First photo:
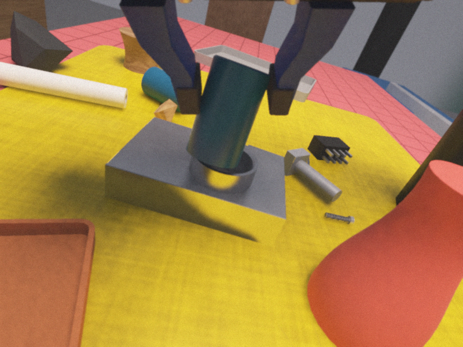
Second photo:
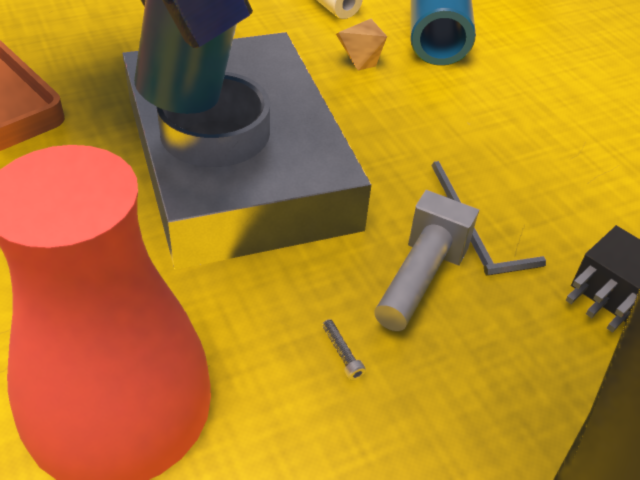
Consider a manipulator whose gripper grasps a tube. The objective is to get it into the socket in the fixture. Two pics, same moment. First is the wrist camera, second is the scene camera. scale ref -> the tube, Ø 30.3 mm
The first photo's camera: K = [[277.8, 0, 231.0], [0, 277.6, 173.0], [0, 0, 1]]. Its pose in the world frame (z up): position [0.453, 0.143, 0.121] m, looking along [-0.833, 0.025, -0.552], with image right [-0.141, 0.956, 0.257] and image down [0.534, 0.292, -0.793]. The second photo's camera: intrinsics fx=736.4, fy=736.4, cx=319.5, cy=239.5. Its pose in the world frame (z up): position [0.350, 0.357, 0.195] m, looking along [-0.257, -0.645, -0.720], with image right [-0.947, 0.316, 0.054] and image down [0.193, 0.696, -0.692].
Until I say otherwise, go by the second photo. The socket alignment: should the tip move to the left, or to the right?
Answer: Right

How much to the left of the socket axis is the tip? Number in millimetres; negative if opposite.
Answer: +12.3

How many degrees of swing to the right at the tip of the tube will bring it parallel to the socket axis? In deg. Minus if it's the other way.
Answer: +14

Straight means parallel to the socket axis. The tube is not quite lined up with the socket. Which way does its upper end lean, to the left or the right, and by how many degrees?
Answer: To the right, 14°

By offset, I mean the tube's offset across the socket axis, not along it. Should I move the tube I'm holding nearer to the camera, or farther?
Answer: I should move it nearer.

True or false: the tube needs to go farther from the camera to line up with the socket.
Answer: False
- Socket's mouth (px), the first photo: (226, 155)
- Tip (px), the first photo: (212, 155)
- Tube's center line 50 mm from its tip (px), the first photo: (243, 65)
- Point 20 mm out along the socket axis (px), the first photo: (235, 125)
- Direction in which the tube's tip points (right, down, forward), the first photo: [-0.33, 0.88, 0.34]
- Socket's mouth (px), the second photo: (213, 102)
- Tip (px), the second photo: (177, 87)
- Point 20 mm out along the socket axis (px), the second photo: (210, 54)
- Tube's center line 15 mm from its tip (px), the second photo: (184, 51)
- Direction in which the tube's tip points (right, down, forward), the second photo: [-0.29, 0.68, 0.67]
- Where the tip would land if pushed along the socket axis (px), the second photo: (178, 96)
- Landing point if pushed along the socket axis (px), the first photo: (211, 161)

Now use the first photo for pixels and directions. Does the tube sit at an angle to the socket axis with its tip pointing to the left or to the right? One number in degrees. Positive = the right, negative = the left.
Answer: -3

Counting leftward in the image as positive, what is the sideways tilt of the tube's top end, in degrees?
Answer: -3°
